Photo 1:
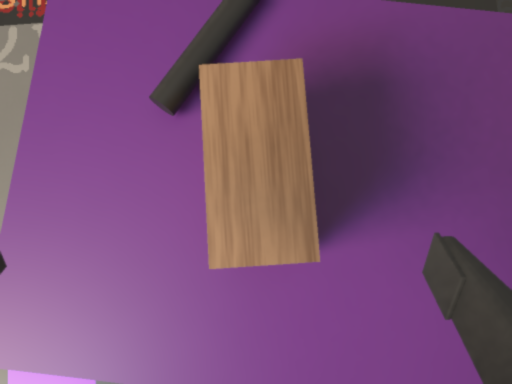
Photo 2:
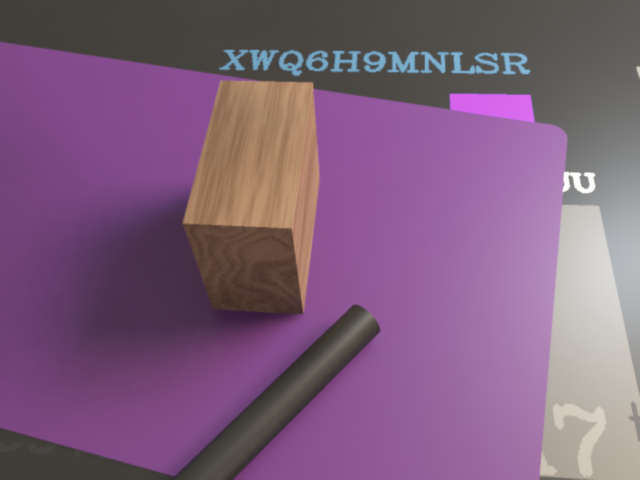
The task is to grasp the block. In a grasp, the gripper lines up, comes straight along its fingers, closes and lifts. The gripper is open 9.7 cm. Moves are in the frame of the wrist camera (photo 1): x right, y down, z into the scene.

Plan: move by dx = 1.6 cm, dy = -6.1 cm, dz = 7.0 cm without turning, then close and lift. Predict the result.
It's held firmly, and lifts cleanly.

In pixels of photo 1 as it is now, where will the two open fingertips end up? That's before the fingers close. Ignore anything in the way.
[151, 70] and [393, 73]

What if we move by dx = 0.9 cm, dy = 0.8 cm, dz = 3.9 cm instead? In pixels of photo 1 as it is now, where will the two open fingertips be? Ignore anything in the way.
[105, 255] and [404, 259]

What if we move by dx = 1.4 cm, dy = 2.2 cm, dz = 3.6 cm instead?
[116, 300] and [421, 305]

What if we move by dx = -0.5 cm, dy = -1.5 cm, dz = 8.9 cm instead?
[114, 185] and [330, 188]

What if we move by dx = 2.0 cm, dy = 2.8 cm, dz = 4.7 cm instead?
[145, 308] and [426, 313]

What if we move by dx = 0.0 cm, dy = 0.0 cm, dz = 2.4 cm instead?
[52, 235] and [391, 240]
